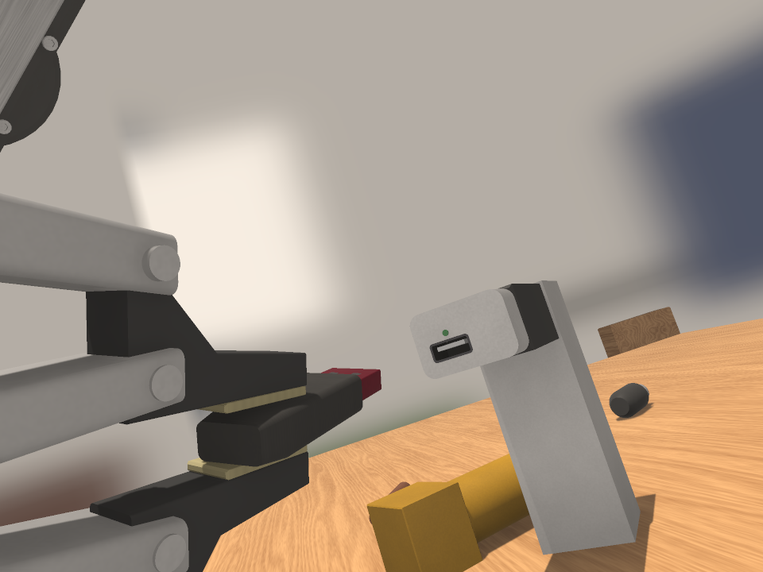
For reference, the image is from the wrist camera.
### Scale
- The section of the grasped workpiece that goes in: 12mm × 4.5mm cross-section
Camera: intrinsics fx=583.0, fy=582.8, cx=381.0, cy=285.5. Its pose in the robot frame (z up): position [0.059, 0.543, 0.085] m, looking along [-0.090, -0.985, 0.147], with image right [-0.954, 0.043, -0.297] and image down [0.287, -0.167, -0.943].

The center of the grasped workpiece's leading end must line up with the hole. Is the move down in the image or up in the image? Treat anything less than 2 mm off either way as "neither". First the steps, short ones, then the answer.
Tip at (356, 378), hole at (450, 348)
Gap along the axis ≈ 62.0 mm
Pushed straight in, it lands at (453, 349)
Its miss has a component of 1.9 px down in the image
Scale that way ≈ 3.2 px/mm
Offset = 1.9 / 3.2 = 0.6 mm
So: neither
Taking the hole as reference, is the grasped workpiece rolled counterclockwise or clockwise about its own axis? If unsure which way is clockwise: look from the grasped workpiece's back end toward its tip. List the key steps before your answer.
Across its tip, its midline runs from (355, 368) to (356, 388)
Matched to the hole, that would run from (353, 368) to (359, 388)
So it's rolled about 18° clockwise
So: clockwise
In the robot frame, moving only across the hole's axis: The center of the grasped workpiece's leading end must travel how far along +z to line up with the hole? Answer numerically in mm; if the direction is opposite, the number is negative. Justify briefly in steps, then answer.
Move down in the image ≈ -0.6 mm, along [0.02, -0.01, -1.00]
Move farther from the camera ≈ 0.6 mm, along [0.86, -0.51, 0.02]
z: -0.6 × -1.0 + 0.6 × 0.02 = 0.6 mm
So: 0.6
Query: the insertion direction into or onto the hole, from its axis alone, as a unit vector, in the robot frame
[-0.51, -0.86, 0.00]
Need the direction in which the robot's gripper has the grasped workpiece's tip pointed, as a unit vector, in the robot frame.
[-0.47, -0.88, 0.09]
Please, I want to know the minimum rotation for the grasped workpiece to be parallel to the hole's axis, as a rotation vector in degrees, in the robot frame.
[4, -3, -3]
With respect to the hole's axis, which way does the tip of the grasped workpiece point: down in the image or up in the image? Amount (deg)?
up, 5°
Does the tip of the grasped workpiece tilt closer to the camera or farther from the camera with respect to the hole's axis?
farther
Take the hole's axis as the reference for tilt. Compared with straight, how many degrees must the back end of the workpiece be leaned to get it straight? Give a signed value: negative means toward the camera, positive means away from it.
+3°
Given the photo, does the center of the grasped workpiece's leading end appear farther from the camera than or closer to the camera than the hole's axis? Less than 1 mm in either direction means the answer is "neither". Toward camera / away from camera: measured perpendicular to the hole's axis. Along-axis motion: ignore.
neither
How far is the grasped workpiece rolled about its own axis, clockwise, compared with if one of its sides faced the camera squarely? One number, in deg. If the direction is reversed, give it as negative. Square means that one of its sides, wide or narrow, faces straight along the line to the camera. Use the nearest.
26
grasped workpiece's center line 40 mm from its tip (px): (248, 433)
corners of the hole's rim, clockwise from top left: (431, 346), (466, 335), (470, 350), (436, 361)
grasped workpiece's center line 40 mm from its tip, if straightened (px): (233, 414)
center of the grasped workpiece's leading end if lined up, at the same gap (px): (353, 376)
